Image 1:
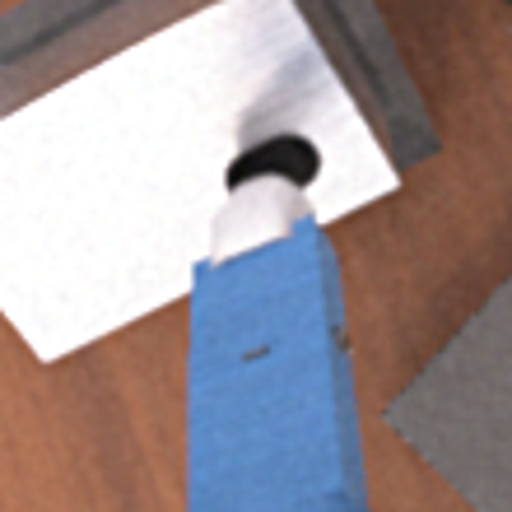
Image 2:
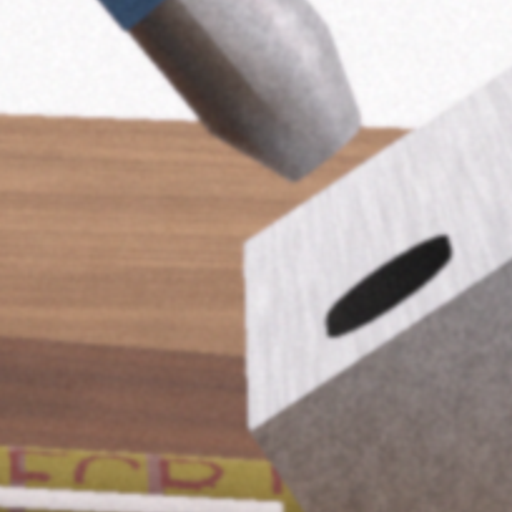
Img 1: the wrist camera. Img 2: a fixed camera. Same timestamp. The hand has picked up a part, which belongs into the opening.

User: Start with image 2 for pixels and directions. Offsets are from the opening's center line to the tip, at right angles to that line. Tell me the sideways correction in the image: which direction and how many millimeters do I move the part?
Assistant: Left, 1.5 mm

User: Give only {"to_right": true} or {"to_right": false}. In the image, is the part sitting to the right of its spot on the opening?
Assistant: {"to_right": true}

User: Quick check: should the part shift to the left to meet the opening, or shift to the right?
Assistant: It should shift to the left.

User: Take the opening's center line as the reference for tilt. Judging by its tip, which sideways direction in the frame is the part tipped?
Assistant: Right

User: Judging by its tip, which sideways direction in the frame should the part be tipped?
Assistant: Left

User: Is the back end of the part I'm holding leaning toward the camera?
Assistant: No.

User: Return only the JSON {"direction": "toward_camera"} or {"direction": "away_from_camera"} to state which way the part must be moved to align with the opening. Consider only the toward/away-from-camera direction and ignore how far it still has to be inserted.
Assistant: {"direction": "toward_camera"}

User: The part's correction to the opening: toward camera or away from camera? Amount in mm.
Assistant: Toward camera, 1.0 mm.
